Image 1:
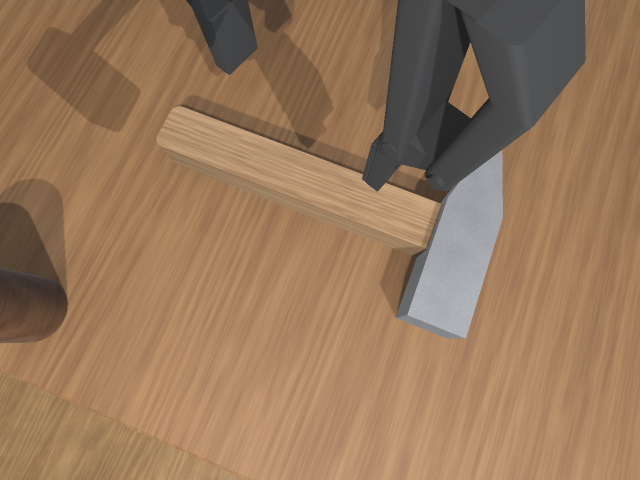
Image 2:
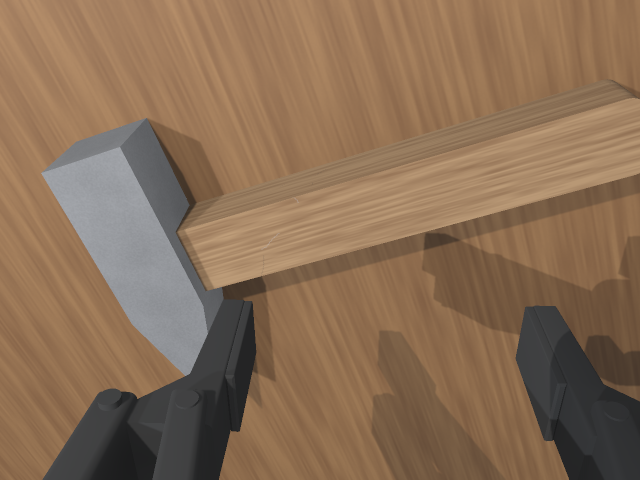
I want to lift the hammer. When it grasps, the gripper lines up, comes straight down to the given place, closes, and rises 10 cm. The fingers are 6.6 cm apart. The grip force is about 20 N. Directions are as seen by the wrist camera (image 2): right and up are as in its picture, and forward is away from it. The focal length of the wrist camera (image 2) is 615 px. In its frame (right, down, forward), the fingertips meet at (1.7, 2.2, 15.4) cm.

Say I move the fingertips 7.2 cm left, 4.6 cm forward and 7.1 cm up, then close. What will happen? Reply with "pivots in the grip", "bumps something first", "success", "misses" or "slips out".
misses

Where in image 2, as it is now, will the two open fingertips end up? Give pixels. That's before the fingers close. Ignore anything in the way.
(51, 89) and (251, 90)

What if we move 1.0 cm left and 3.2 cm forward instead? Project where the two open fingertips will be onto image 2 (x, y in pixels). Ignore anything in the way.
(233, 312) and (452, 316)

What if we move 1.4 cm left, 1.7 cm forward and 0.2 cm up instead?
(210, 310) and (448, 315)

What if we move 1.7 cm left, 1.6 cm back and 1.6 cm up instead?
(174, 264) and (468, 269)
